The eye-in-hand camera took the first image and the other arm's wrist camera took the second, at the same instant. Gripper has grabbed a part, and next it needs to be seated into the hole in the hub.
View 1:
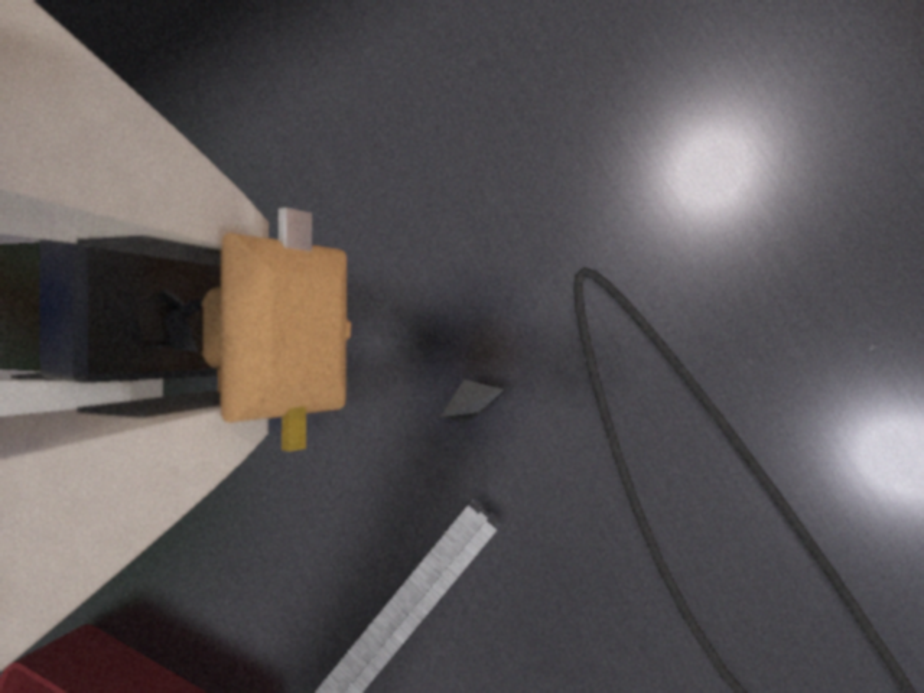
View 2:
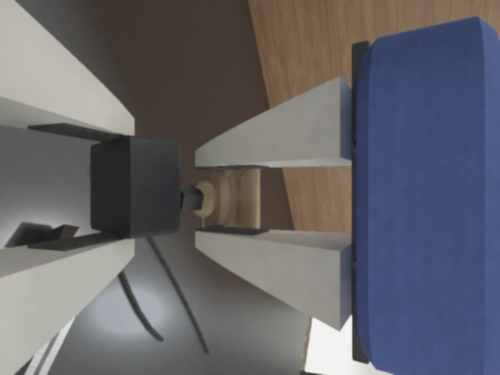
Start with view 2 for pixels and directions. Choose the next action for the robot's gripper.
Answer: Move the part 1 mm up in the image and 1 mm towards the camera. Then guide it straight in.
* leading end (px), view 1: (188, 327)
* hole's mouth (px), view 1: (165, 321)
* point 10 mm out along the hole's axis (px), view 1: (188, 321)
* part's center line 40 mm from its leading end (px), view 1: (305, 329)
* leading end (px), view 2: (177, 199)
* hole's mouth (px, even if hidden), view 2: (159, 196)
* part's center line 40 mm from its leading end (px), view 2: (246, 197)
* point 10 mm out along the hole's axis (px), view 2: (181, 196)
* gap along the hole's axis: 9 mm
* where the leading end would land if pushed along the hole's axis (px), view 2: (158, 199)
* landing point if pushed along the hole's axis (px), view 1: (168, 327)
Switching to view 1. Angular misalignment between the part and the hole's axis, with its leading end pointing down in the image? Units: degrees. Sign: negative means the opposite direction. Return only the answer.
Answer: 0
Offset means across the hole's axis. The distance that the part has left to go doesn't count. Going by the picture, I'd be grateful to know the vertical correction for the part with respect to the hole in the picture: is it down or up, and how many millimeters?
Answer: Up, 1 mm
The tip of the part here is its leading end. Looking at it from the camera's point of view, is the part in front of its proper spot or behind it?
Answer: behind
